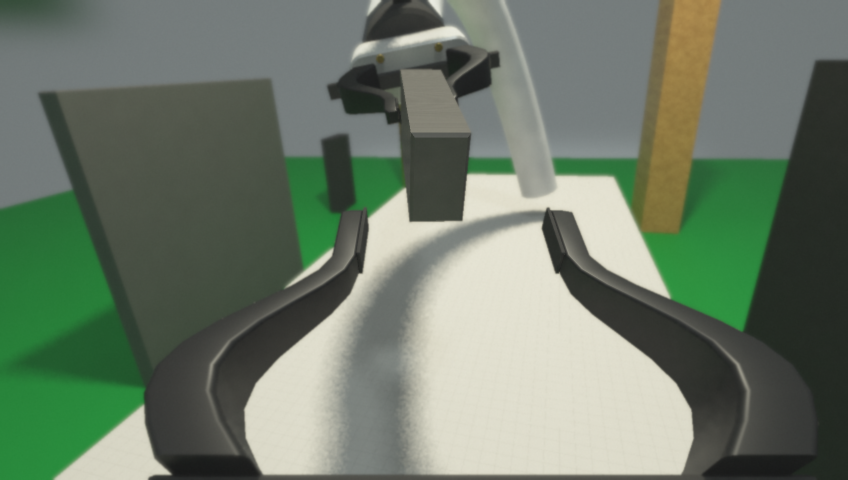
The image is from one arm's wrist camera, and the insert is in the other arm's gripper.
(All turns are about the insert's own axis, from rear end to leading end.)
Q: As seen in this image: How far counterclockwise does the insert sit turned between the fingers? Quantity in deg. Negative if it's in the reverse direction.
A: -12

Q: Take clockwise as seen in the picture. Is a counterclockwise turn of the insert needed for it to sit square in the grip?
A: yes

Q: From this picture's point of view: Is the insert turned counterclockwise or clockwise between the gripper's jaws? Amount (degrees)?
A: clockwise, 12°
